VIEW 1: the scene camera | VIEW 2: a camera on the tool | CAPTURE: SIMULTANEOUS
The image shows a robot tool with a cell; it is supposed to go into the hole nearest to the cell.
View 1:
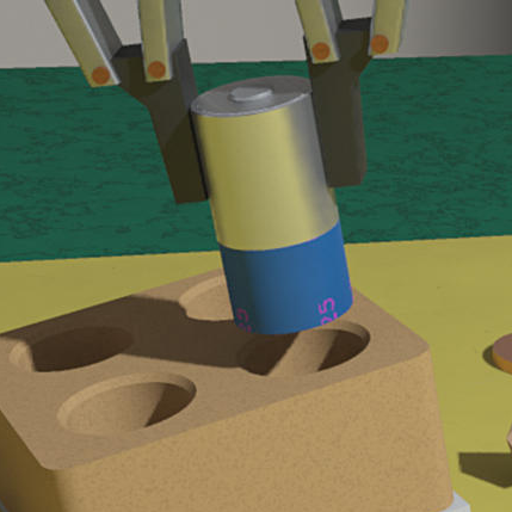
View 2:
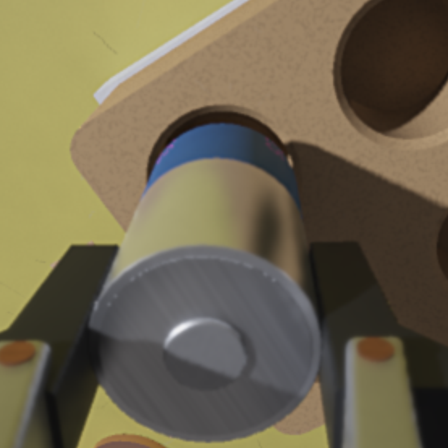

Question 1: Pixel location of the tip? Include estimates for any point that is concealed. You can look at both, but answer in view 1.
(293, 310)
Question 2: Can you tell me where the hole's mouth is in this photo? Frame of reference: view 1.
(303, 347)
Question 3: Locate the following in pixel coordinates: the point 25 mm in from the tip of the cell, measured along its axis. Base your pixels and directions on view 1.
(277, 224)
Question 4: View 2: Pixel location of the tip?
(223, 195)
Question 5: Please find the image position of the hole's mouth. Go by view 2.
(224, 182)
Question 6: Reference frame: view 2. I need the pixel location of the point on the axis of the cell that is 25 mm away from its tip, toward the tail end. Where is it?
(218, 243)
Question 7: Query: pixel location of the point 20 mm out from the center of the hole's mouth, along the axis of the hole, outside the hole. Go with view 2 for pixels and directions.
(220, 214)
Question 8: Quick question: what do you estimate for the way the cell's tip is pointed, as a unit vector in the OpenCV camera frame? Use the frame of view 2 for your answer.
[-0.01, -0.41, 0.91]
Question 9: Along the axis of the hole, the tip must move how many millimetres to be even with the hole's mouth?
11.6 mm
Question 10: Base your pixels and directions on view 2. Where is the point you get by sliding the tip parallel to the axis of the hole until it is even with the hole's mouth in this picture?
(225, 178)
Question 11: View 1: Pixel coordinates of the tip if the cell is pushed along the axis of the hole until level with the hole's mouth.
(301, 348)
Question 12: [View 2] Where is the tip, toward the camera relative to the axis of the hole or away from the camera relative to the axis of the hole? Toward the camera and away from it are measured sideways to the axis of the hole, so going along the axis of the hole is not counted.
Toward
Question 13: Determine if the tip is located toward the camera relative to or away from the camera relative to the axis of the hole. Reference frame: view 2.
Toward
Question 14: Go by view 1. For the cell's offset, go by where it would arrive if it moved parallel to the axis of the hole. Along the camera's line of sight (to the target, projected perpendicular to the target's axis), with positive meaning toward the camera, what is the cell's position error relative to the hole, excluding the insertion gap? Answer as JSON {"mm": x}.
{"mm": 0.9}
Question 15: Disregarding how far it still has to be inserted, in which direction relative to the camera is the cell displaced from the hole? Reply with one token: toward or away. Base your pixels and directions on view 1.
toward
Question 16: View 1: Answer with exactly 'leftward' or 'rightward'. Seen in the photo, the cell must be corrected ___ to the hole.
rightward
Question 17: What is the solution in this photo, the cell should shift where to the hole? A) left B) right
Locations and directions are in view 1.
B
